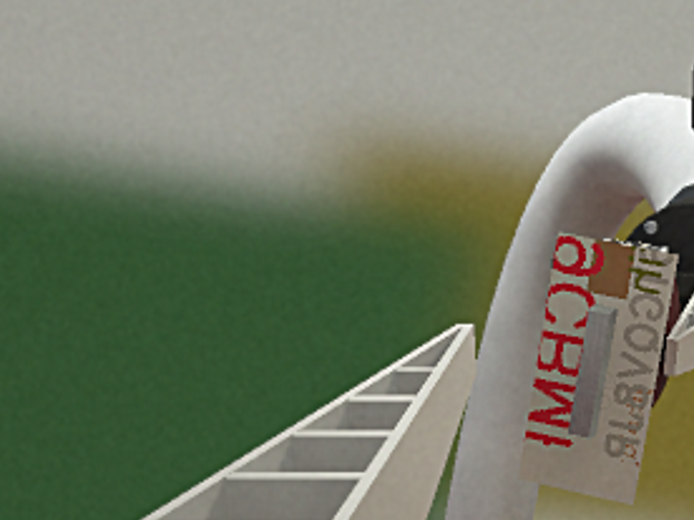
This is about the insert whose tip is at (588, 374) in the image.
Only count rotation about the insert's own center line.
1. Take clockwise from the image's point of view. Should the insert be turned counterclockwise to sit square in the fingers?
Yes
